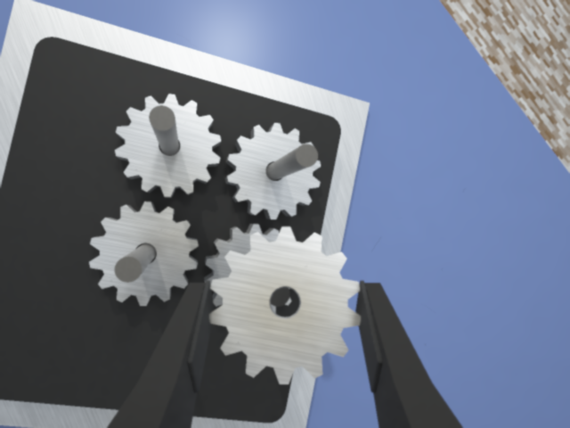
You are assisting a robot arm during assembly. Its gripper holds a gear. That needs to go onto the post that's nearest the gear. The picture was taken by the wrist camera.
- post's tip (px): (278, 294)
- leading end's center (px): (285, 302)
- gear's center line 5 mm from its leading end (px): (285, 302)
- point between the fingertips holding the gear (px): (284, 295)
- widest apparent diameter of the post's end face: 24 px
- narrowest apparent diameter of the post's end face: 23 px
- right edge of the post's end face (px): (290, 294)
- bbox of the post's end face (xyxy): [267, 282, 290, 306]
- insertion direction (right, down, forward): [-0.24, 0.00, 0.97]
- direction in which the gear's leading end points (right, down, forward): [0.00, 0.21, 0.98]
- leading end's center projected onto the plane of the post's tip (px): (279, 297)
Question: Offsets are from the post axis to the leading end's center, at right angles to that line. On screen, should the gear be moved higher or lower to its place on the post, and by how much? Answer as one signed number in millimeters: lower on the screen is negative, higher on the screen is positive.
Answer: +0.8 mm
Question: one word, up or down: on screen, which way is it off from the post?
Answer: down
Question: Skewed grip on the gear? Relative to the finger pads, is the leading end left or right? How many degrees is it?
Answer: 0°
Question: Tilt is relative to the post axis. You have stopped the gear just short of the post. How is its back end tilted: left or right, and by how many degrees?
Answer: Left, 13°
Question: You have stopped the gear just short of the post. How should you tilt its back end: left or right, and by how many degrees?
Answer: Right, 13°
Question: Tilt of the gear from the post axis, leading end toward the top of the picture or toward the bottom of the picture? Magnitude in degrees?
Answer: 12° down
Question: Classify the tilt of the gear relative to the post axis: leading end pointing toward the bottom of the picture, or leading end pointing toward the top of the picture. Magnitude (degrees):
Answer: 12° down
